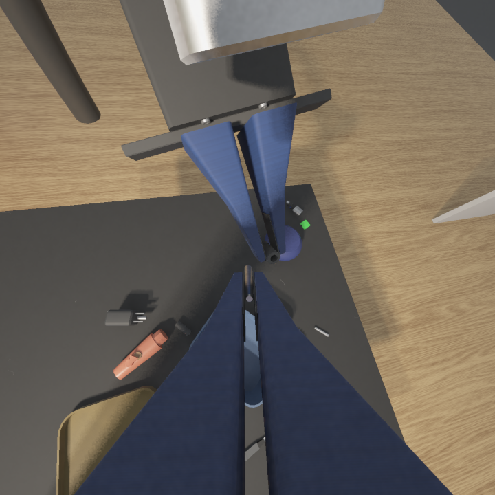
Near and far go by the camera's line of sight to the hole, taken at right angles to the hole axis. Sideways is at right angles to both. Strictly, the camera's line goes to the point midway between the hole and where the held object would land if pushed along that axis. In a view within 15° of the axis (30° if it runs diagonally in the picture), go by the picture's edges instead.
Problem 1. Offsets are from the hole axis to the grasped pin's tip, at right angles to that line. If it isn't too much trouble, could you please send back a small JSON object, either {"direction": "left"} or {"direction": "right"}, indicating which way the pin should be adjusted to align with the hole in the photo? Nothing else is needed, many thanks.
{"direction": "right"}
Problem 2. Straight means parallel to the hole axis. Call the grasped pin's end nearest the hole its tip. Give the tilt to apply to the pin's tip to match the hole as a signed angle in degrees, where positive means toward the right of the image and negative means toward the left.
-13°
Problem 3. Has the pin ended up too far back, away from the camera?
No
